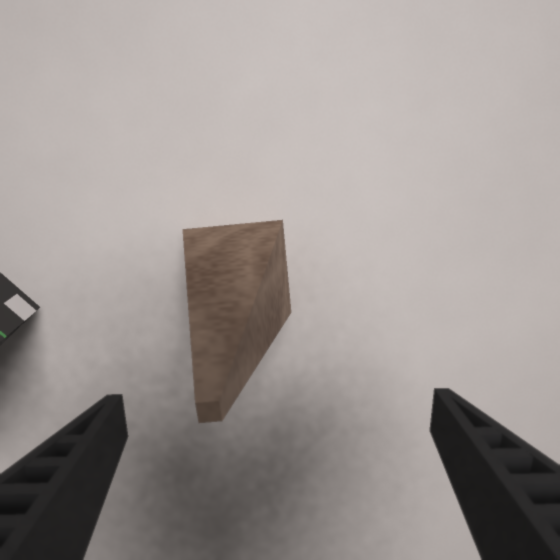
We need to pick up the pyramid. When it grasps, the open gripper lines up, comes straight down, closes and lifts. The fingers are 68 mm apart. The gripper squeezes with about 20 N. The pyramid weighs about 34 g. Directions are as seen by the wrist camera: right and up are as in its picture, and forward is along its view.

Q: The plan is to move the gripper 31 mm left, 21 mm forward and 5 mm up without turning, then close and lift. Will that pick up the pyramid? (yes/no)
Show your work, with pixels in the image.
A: Open fingertips: [34, 372] and [290, 367]
Their height above the table: 72 mm
Way in: clear.
The fingers overlap it by 24 mm from their tips.
Width at the pads: 16 mm
Once gripped, the pads press on it about 10° from head-on.
Weight: about 34 g
Center of mass: [233, 297], 2 mm horizontally from the middle of where it's gripped
The pads can hold that.
Answer: yes

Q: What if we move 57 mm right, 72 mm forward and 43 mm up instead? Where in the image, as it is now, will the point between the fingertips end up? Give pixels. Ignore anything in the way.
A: [431, 243]

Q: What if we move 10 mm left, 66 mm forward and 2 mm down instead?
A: [251, 369]

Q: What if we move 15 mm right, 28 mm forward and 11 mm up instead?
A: [334, 347]
